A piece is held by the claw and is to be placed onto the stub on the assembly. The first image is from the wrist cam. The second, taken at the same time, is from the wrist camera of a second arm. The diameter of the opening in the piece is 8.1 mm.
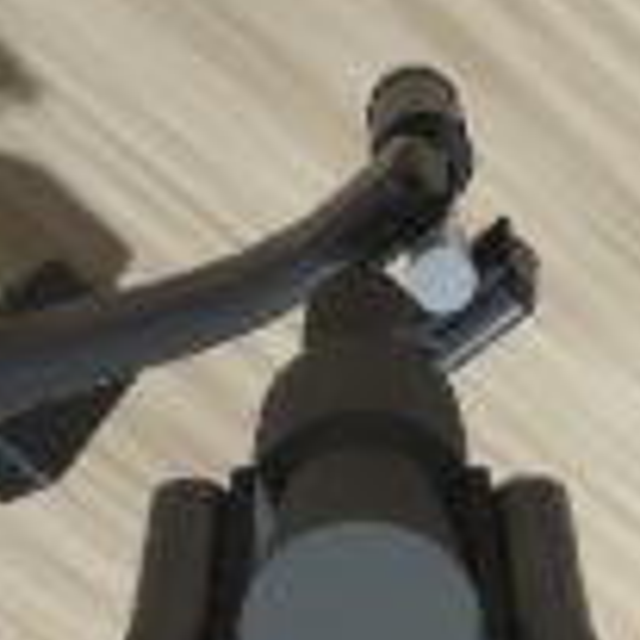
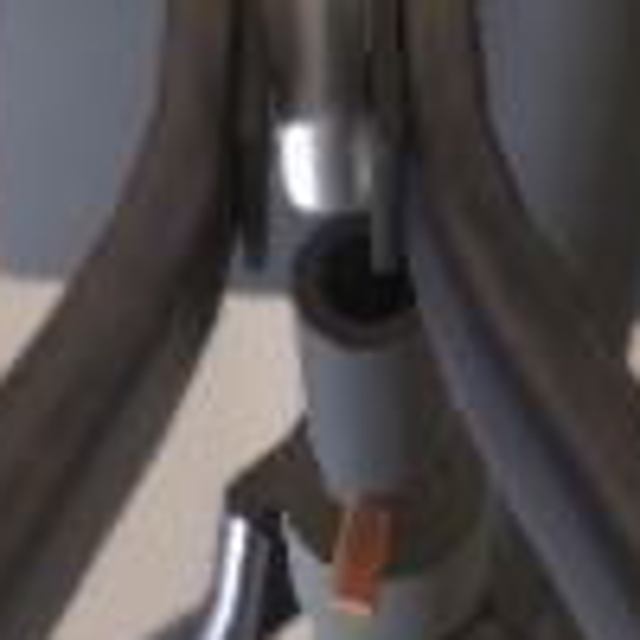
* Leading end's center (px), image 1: x=359, y=319
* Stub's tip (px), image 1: x=442, y=280
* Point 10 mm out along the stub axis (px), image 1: x=446, y=307
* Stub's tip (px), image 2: x=328, y=171
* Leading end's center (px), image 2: x=369, y=276
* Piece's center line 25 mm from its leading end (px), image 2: x=379, y=425
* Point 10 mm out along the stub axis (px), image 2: x=334, y=237
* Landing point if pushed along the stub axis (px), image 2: x=369, y=275
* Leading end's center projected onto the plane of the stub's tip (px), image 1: x=359, y=318
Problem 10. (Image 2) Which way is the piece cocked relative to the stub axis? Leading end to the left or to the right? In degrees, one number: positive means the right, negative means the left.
0.0
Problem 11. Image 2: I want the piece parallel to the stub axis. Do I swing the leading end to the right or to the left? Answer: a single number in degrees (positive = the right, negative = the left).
0.0
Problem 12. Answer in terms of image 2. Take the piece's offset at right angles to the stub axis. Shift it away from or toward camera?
Away
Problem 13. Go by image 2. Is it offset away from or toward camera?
Toward
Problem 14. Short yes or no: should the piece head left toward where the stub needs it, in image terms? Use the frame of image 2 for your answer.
Yes
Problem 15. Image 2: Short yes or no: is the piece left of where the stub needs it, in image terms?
No
